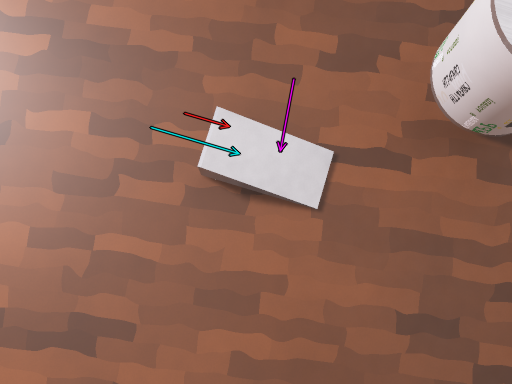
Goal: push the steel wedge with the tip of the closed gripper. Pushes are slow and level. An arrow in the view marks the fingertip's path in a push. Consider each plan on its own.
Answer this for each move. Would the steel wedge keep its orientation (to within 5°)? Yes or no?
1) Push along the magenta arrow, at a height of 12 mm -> No
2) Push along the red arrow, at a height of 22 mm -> No
